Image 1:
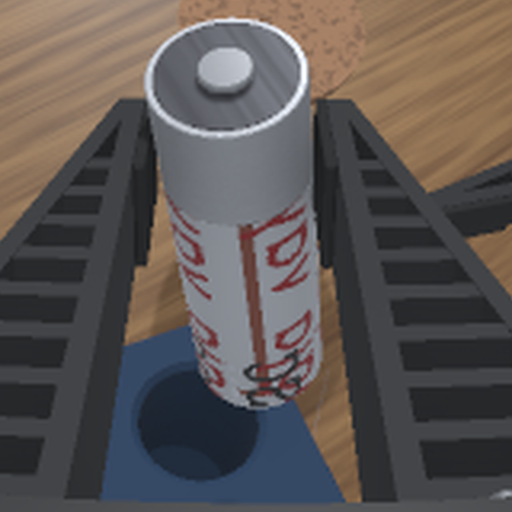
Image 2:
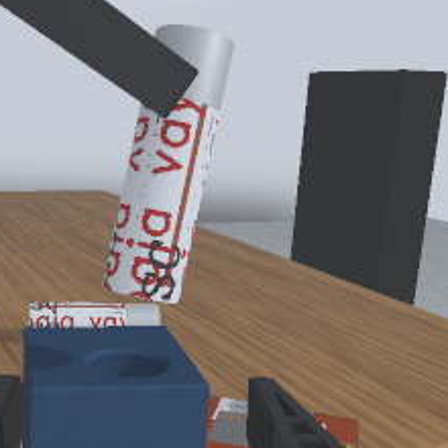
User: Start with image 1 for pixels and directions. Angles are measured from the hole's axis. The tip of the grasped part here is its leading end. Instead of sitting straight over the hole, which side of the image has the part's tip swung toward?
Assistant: Right

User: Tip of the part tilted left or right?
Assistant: Right

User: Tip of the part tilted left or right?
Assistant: Right

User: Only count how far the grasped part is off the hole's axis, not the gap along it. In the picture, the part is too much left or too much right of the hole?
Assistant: Too much right

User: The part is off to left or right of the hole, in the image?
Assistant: Right

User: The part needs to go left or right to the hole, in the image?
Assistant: Left

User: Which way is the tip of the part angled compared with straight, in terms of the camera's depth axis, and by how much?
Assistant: Toward the camera, 3°

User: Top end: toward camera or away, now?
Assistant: away

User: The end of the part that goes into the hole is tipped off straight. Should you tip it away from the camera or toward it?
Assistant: away

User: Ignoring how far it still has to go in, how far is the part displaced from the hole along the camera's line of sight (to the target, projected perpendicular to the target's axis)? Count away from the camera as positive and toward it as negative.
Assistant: +6.6 mm
